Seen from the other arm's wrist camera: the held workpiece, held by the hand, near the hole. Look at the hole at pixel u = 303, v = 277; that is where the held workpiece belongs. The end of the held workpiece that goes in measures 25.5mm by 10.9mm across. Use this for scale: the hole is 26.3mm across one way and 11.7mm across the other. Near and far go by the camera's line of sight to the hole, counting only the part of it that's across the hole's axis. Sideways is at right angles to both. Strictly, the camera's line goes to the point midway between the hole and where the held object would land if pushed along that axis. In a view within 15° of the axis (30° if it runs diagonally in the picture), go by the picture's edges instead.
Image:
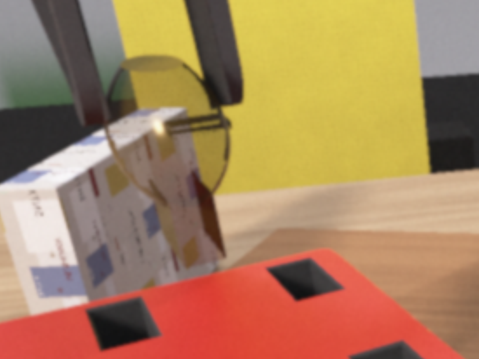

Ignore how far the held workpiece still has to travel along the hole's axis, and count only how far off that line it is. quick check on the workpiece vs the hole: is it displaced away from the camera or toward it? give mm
away from the camera, 22.6 mm

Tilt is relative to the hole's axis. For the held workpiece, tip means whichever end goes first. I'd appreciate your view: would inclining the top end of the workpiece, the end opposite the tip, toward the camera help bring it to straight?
No

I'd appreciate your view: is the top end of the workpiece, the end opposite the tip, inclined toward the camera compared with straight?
Yes

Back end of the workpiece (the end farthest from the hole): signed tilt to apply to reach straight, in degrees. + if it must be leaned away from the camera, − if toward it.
3°

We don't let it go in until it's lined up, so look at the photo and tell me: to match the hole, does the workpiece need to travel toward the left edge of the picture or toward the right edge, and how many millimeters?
Toward the right edge, 25.7 mm

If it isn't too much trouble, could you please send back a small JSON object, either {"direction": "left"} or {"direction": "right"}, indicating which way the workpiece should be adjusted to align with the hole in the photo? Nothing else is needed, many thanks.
{"direction": "right"}
